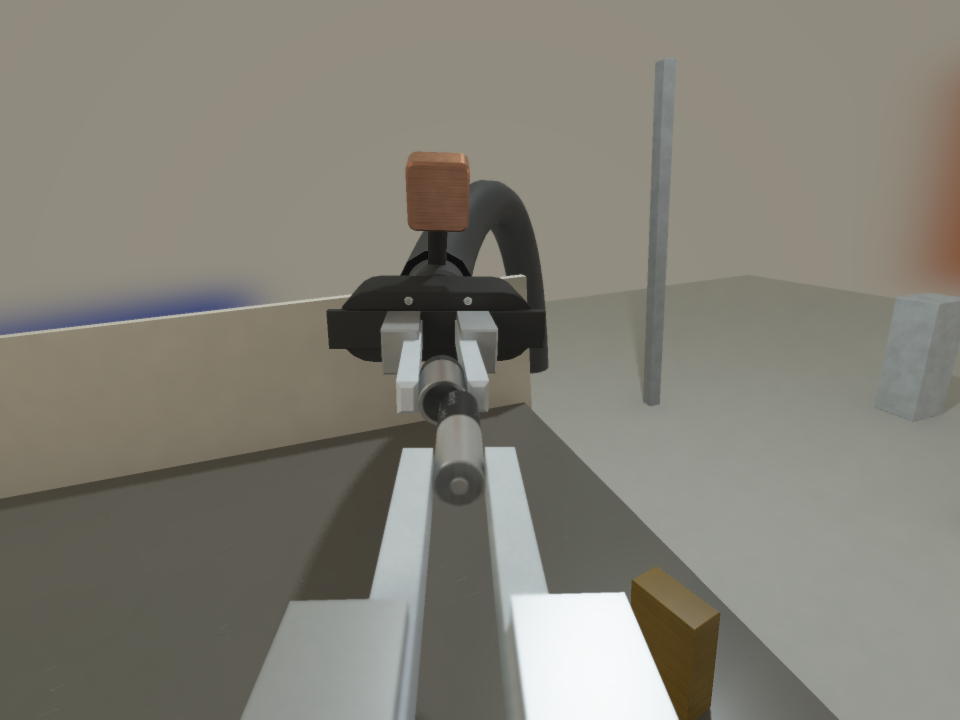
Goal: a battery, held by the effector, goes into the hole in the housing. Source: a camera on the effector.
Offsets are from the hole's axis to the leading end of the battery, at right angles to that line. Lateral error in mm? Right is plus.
5.4 mm
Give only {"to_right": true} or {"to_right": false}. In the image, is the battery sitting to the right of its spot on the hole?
{"to_right": true}
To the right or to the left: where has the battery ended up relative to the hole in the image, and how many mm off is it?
To the right, 5.4 mm
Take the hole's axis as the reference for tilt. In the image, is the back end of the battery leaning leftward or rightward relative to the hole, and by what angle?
Leftward, 3°
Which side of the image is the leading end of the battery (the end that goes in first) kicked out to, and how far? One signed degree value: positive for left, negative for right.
-3°
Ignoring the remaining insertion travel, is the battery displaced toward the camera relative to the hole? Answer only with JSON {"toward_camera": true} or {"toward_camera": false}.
{"toward_camera": false}
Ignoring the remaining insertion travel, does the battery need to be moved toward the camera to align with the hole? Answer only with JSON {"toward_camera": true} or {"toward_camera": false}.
{"toward_camera": true}
